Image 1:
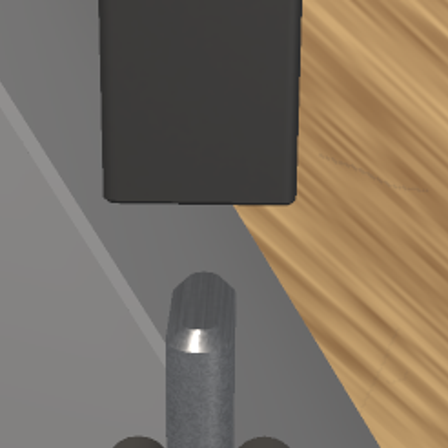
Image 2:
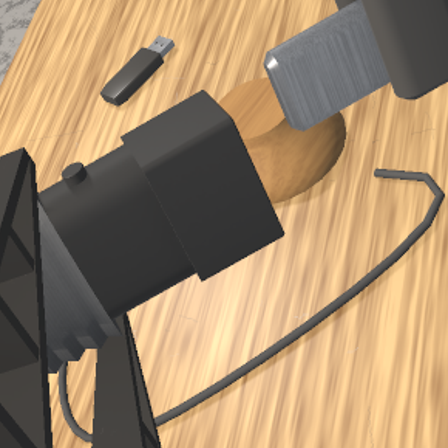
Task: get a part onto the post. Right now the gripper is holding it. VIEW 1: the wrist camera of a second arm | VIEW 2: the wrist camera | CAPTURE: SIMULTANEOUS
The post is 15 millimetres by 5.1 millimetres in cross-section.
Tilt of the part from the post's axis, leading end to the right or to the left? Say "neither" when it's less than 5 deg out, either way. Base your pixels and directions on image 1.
neither

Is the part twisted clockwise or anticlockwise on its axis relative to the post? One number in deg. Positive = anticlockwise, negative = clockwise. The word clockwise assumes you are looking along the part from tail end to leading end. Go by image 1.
0.0

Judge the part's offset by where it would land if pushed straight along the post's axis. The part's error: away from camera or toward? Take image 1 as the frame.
Away from the camera.

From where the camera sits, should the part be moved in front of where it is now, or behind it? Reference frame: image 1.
in front

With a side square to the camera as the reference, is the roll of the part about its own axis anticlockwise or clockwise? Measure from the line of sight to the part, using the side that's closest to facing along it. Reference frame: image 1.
Clockwise

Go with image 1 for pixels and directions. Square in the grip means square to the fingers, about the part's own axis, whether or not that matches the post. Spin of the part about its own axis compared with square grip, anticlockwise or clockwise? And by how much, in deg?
7.1 deg anticlockwise
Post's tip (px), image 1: [201, 299]
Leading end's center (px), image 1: [204, 157]
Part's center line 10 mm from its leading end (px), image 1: [205, 31]
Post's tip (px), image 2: [278, 96]
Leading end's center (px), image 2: [244, 162]
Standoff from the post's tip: 9.1 mm
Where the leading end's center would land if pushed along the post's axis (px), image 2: [294, 134]
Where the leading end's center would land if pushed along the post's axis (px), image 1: [204, 266]
